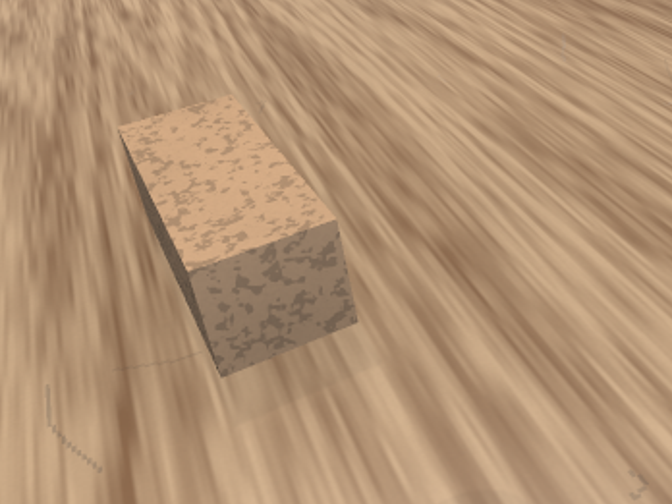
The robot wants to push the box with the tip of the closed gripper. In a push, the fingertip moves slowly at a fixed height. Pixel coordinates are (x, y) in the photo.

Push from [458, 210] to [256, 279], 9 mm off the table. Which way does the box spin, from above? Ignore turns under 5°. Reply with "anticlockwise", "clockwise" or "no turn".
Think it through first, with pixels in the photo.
In the photo, it goes mostly left.
The center of mass is at [227, 216]. Projected to the push's height, it's at [229, 222].
The push's line passes below the center of mass.
Pushing left, below the center of mass, turns it clockwise.
Answer: clockwise
